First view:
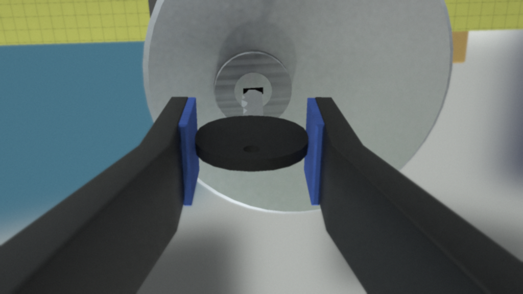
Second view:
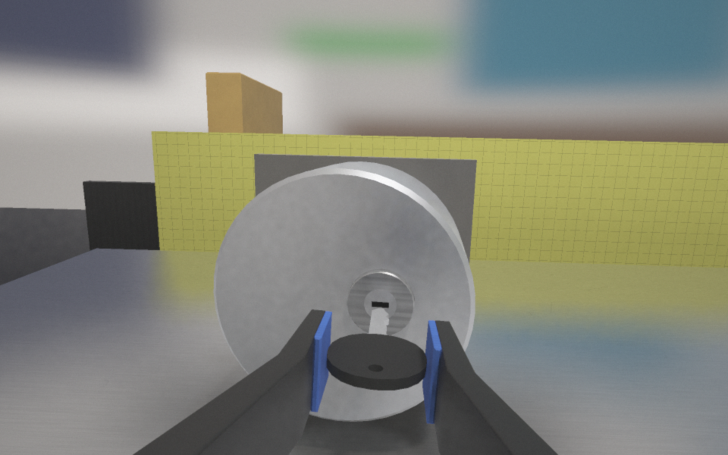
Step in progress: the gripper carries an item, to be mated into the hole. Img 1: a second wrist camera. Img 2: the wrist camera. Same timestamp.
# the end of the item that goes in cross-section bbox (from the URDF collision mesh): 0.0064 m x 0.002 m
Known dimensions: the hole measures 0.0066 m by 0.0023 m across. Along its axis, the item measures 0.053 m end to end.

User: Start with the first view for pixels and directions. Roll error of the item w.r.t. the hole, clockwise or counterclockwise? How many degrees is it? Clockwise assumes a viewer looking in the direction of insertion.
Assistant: Clockwise, 2 degrees
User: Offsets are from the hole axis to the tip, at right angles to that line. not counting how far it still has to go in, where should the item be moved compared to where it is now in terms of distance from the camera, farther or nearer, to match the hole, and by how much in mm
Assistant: farther, 0.8 mm
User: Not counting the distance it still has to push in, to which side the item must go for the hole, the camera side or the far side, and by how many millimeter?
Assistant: To the far side, 0.8 mm.
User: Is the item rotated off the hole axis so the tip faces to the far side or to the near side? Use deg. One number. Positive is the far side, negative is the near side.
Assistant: -1
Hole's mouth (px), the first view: (253, 91)
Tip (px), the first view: (251, 92)
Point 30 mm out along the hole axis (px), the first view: (261, 119)
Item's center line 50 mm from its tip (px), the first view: (251, 160)
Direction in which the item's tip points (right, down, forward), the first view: [-0.02, -0.41, 0.91]
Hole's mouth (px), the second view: (380, 304)
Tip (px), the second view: (380, 310)
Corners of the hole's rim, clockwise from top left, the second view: (371, 301), (389, 302), (388, 308), (371, 306)
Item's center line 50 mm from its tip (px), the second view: (374, 378)
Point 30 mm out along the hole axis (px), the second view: (369, 339)
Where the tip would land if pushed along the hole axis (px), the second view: (382, 306)
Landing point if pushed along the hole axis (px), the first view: (250, 89)
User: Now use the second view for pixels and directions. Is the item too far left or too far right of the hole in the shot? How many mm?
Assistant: Right, 0.9 mm
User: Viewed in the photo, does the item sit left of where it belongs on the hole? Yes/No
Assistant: No
